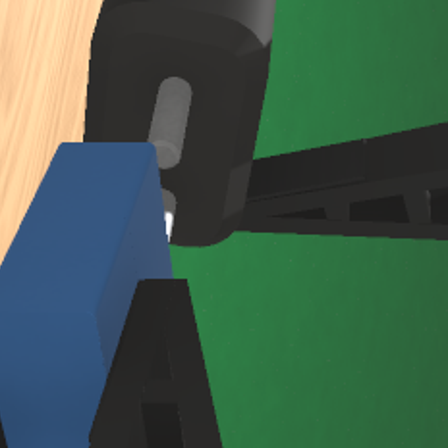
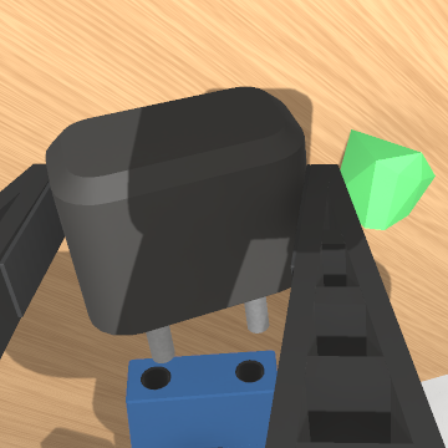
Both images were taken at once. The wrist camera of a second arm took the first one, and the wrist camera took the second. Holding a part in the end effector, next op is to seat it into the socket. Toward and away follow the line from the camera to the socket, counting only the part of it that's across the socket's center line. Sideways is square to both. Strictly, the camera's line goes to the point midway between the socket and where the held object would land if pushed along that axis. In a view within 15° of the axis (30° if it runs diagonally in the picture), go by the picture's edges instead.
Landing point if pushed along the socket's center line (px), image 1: (139, 263)

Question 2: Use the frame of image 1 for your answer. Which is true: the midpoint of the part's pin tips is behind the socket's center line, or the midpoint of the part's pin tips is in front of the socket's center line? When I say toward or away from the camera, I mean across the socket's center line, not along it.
Behind
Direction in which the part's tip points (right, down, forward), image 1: [0.04, 0.67, -0.74]

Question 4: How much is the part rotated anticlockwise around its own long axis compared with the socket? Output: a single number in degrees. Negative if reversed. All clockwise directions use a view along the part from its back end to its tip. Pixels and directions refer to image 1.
13

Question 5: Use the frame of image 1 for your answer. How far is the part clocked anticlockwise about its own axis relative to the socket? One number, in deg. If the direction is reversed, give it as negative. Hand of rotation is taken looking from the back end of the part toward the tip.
13
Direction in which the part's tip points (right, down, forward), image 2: [0.02, 0.82, 0.57]
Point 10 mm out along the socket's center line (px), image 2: (202, 341)
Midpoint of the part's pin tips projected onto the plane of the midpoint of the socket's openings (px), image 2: (213, 380)
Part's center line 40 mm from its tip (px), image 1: (185, 59)
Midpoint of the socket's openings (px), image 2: (203, 374)
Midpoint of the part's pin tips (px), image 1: (154, 215)
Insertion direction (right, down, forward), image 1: [0.00, 0.58, -0.81]

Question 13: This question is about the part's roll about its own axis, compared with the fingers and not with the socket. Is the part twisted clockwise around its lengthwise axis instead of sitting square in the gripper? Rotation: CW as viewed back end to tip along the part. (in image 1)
No
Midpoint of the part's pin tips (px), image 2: (212, 341)
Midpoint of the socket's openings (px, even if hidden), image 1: (124, 250)
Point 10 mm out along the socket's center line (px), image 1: (138, 208)

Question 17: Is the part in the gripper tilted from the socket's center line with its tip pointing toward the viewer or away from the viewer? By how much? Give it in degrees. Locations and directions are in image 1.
Away, 5 degrees

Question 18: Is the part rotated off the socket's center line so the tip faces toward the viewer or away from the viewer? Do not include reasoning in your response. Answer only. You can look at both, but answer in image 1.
Away
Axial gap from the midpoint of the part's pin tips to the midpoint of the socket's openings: 11.4 mm

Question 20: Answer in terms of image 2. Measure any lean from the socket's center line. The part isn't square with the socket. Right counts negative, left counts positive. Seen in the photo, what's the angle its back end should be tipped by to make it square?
-6°

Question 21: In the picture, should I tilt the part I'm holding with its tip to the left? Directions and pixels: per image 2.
Yes
